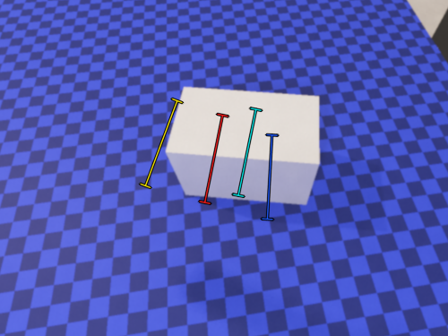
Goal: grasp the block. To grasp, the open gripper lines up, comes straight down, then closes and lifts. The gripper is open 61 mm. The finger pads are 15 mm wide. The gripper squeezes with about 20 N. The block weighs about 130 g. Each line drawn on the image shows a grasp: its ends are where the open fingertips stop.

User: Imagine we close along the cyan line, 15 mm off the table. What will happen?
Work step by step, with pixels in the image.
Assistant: Open fingertips: (238, 195) and (255, 109)
Way in: clear.
The fingers overlap it by 34 mm from their tips.
Width at the pads: 41 mm
Once gripped, the pads press on it head-on.
Weight: about 130 g
Center of mass: (248, 148), 2 mm horizontally from the middle of where it's gripped
The pads can hold that.
Answer: It's held firmly, and lifts cleanly.
